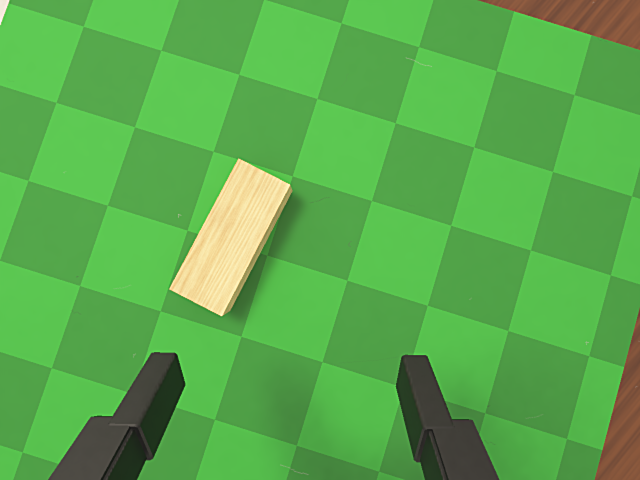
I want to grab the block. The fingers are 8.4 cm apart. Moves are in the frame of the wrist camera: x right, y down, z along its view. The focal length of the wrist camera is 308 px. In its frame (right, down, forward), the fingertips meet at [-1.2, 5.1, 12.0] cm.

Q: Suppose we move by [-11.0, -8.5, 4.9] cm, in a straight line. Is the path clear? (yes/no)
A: yes
